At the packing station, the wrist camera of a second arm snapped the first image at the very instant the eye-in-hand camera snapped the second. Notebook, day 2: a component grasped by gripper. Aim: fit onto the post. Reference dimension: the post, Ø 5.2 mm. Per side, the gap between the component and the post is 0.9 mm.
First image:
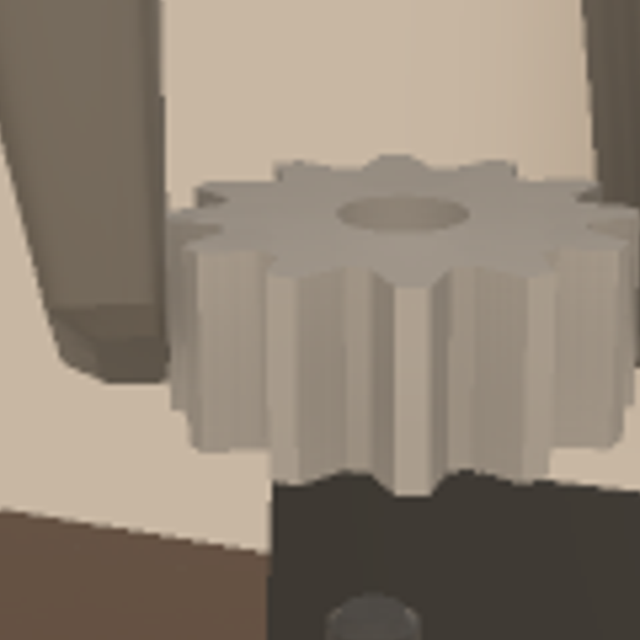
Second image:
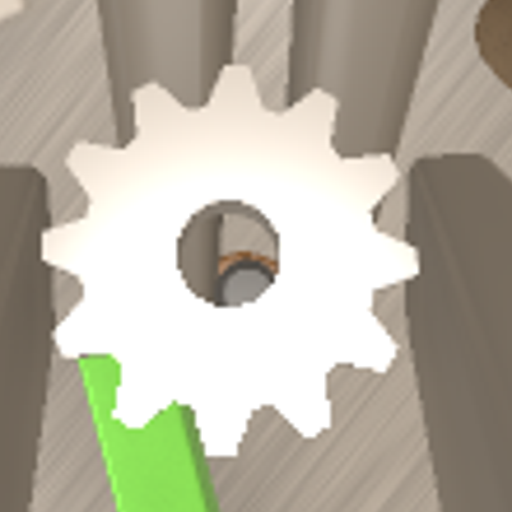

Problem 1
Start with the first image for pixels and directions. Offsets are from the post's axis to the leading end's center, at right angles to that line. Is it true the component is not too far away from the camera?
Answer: Yes
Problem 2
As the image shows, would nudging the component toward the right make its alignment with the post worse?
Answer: Yes
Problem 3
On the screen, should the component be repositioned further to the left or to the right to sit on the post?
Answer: It should be repositioned further to the left.
